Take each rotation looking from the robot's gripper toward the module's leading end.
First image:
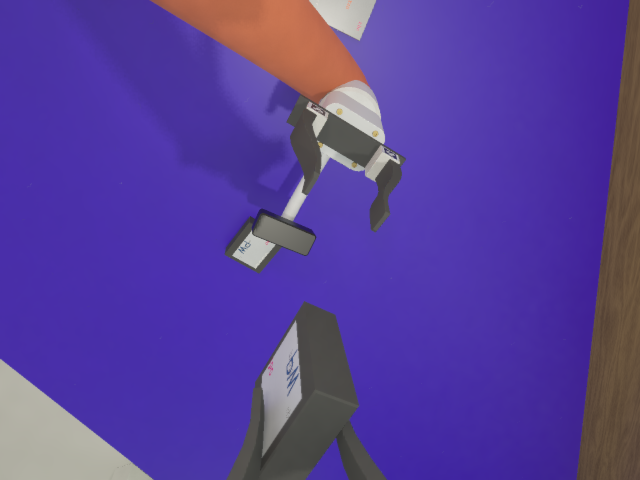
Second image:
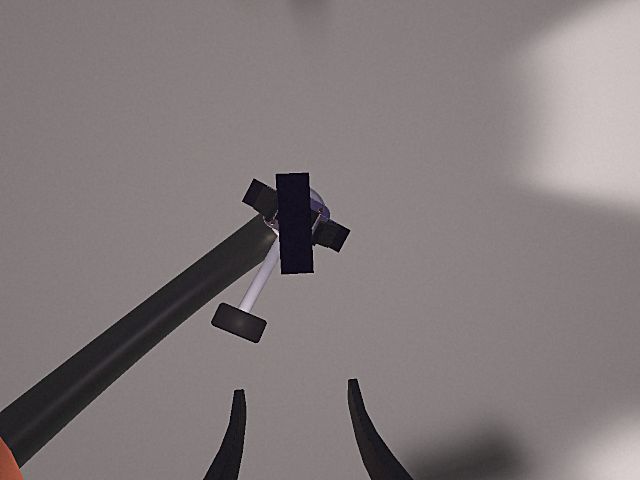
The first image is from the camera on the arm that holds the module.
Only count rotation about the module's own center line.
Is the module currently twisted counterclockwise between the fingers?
no

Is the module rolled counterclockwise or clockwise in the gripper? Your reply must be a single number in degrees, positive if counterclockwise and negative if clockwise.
-31
